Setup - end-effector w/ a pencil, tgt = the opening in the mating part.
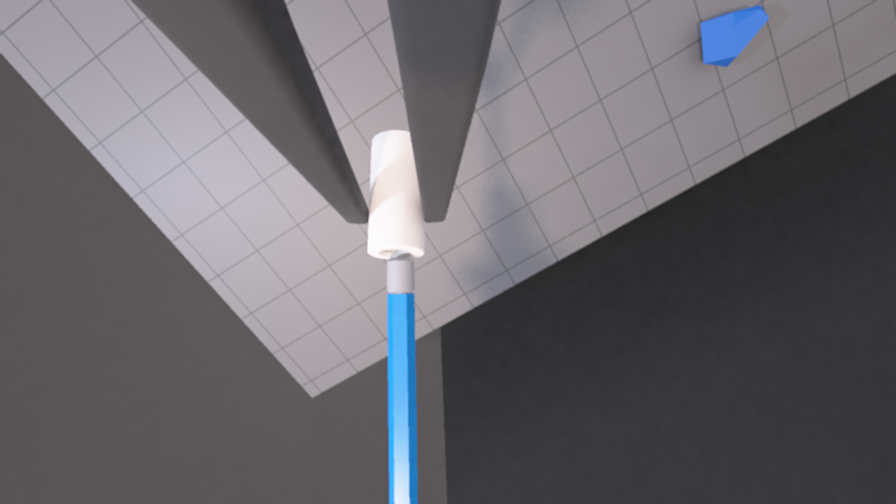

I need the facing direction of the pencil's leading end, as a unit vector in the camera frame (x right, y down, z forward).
[-0.02, -1.00, 0.06]
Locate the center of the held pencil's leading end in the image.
[400, 258]
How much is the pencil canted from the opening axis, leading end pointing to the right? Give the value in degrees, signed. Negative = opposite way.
-2
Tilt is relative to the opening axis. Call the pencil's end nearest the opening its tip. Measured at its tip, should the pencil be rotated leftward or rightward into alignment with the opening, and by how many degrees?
Rightward, 2°
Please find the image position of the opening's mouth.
[396, 253]
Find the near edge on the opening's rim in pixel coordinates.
[396, 249]
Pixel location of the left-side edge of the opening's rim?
[381, 253]
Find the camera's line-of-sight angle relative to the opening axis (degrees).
76
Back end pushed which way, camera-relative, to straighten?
Toward the camera.
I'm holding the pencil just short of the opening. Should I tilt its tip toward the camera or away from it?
Away from the camera.
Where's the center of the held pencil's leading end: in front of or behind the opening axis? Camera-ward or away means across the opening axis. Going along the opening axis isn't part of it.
Behind
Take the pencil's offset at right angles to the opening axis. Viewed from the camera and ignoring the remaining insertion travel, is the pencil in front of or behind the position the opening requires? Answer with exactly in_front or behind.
behind
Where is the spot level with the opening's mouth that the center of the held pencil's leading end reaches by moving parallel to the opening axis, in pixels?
[400, 255]
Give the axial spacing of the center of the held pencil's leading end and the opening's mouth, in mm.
0.8
